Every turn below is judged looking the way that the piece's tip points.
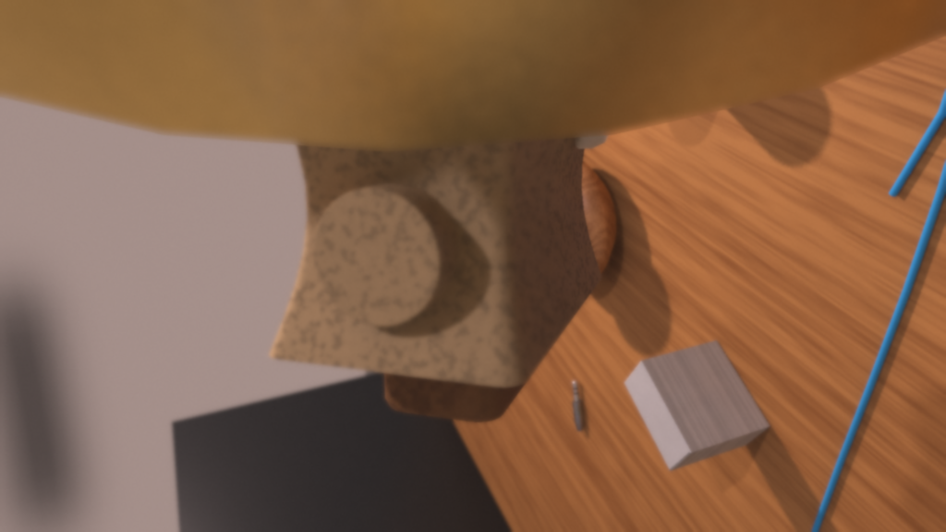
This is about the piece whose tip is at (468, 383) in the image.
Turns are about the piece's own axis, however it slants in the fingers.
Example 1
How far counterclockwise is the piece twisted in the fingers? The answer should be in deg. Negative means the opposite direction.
-19
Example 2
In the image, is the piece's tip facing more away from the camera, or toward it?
away
